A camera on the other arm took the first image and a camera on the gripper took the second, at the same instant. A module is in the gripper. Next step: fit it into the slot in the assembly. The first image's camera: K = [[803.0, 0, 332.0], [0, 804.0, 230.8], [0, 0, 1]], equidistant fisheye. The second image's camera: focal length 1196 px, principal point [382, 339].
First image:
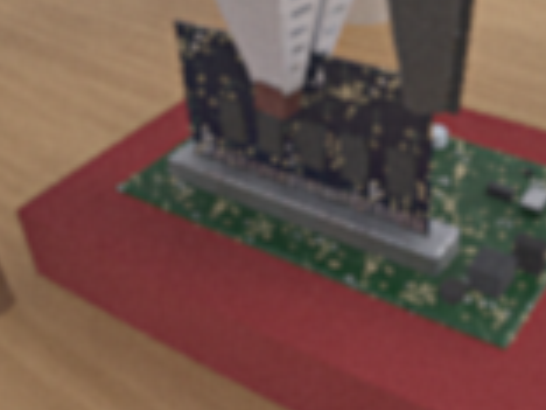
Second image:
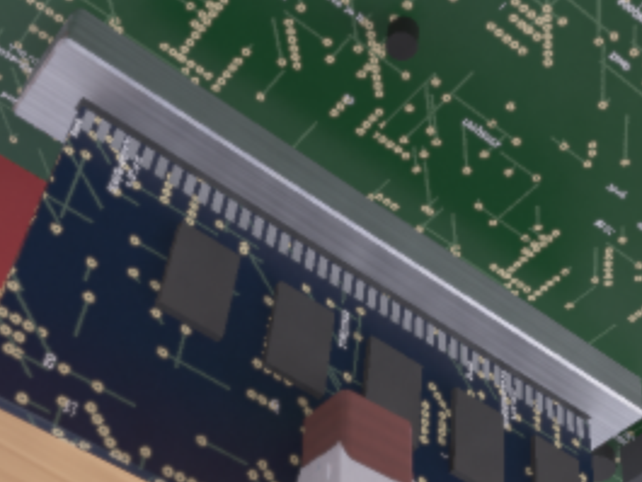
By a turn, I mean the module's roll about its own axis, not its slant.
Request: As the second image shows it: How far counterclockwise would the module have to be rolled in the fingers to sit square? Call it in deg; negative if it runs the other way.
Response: -2.1
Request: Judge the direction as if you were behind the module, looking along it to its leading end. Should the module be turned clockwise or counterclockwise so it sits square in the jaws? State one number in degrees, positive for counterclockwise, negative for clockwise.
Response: -2.1
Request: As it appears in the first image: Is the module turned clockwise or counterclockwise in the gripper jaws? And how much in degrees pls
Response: Counterclockwise, 2.1°
